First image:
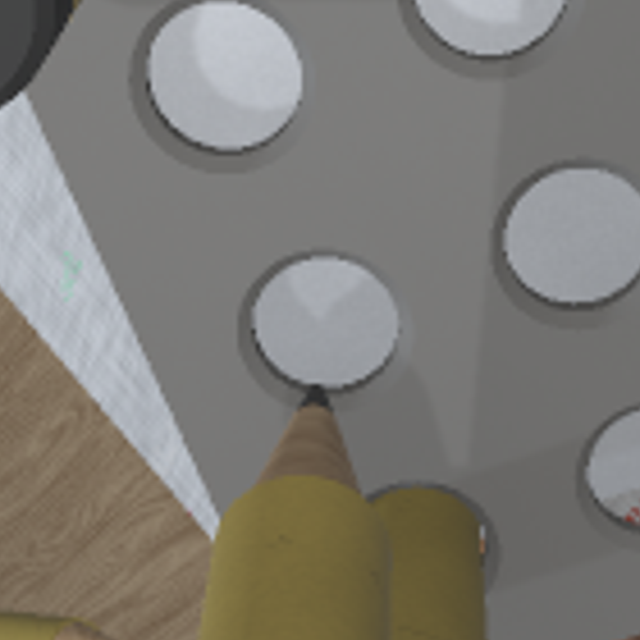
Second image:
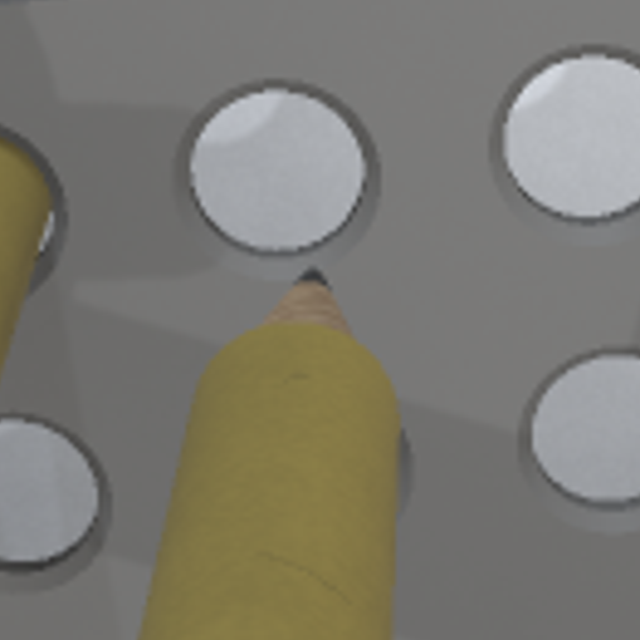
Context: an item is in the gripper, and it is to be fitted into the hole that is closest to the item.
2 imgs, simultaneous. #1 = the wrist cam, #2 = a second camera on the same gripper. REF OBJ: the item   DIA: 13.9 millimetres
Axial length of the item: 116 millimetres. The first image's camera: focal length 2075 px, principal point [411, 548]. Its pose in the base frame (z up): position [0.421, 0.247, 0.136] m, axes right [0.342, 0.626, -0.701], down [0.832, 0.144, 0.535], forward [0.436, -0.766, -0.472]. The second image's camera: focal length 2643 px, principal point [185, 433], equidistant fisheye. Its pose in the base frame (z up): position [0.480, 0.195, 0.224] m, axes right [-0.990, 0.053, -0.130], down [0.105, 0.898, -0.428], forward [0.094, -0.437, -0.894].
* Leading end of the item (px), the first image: [317, 390]
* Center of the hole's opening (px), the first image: [325, 333]
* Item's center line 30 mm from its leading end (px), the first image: [302, 557]
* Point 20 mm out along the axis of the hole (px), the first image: [317, 414]
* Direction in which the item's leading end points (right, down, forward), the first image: [0.00, -0.50, 0.87]
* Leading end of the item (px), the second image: [313, 276]
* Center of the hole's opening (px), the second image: [276, 181]
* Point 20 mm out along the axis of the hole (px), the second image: [273, 258]
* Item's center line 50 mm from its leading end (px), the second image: [278, 549]
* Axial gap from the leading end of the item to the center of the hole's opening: 21.9 mm
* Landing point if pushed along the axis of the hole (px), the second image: [313, 191]
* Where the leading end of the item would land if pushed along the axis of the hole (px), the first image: [325, 303]
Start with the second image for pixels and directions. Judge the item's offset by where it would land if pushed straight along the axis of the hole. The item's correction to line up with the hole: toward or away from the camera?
Toward
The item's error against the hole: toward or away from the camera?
Away
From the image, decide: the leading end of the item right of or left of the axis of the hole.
Right
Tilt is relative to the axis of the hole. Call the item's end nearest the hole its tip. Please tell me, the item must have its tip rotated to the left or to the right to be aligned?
To the left.
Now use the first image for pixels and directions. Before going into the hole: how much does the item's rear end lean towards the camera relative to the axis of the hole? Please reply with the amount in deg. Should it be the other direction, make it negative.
-2.3
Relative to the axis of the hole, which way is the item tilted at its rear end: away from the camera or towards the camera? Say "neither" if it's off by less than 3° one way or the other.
neither
